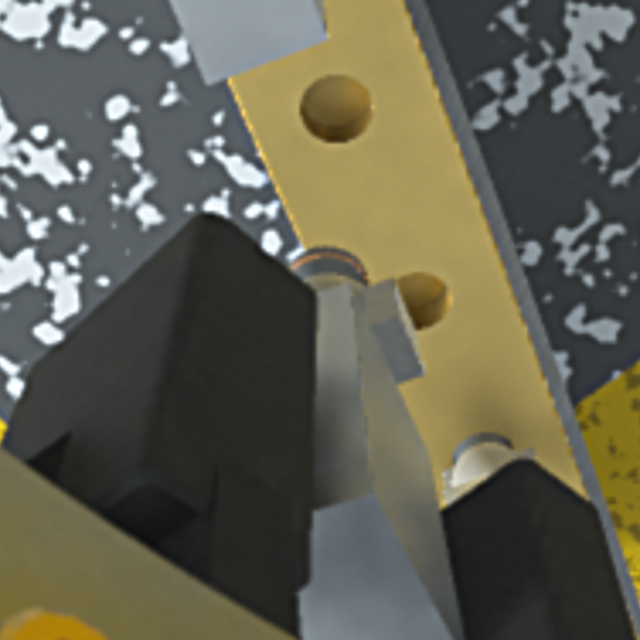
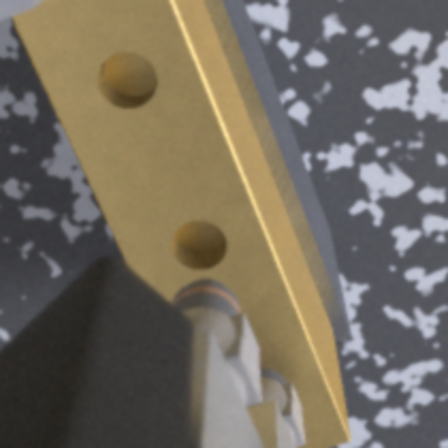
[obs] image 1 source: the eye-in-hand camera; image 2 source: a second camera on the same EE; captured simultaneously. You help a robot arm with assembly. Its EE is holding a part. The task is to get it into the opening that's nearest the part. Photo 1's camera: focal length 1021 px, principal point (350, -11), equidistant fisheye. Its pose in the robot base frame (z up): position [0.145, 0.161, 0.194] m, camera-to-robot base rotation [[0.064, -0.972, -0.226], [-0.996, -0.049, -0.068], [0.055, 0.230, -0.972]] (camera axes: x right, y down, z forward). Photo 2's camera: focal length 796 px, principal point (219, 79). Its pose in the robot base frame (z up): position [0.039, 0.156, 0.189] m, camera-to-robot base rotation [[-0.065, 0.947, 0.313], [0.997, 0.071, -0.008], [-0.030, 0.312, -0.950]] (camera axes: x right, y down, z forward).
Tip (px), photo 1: (324, 272)
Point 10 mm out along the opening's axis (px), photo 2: (195, 280)
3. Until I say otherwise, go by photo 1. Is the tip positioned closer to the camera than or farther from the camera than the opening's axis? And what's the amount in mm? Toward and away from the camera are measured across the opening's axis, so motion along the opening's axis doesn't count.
7.5 mm farther
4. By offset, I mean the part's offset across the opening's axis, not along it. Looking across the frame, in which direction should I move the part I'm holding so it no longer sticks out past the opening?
To the right.
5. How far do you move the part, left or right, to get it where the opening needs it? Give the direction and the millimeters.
3.0 mm right
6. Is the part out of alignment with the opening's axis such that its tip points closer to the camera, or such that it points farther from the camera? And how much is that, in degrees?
0°
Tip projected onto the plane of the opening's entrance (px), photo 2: (214, 201)
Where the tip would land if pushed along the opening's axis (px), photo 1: (317, 168)
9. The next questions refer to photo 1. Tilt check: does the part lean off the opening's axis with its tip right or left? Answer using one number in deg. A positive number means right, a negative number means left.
0
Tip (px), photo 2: (206, 299)
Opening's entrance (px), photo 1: (336, 109)
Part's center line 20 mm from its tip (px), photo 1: (332, 389)
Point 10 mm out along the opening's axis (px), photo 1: (340, 139)
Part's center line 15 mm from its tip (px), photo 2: (199, 381)
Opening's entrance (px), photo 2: (199, 245)
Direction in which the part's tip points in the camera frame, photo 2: [0.03, -0.31, 0.95]
